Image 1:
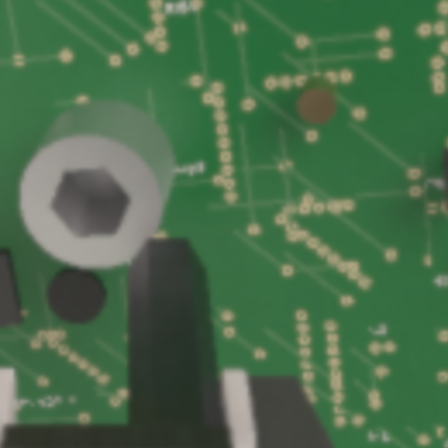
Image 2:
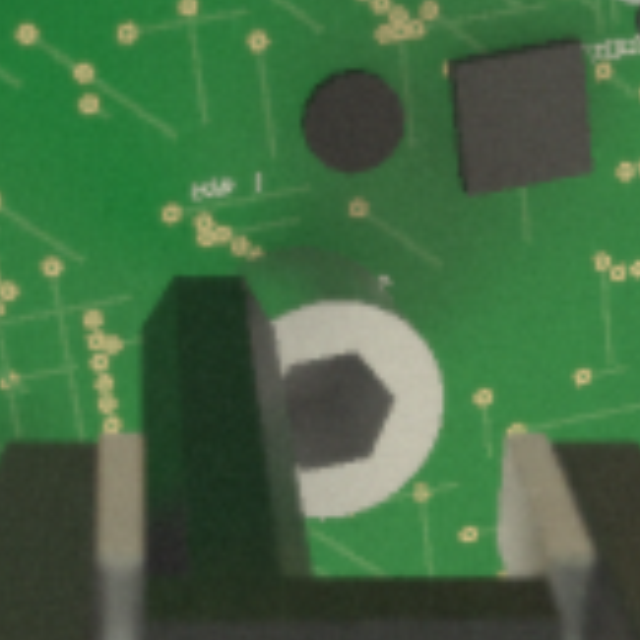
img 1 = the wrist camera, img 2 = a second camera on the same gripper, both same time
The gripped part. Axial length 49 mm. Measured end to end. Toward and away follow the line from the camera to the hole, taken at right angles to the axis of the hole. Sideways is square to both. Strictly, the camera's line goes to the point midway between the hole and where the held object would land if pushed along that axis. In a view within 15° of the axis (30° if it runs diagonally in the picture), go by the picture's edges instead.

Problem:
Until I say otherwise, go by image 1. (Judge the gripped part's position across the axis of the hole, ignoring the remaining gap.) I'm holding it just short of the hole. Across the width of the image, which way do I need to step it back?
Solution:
To the left.

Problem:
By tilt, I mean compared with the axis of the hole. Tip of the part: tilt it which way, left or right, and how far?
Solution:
8° to the right

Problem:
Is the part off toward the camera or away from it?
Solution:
away

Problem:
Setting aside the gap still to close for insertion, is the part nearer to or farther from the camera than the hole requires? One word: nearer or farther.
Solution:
farther

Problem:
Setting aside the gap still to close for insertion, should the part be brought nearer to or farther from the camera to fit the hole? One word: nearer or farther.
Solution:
nearer

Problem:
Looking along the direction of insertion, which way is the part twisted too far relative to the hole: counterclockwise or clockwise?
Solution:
clockwise

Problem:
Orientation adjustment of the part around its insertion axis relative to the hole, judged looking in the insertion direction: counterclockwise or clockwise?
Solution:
counterclockwise

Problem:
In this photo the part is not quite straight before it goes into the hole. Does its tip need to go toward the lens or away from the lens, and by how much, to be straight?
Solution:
Toward the lens, 4°

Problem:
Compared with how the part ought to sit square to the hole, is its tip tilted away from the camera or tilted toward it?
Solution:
Away from the camera

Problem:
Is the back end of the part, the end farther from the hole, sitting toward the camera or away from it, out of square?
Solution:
Toward the camera
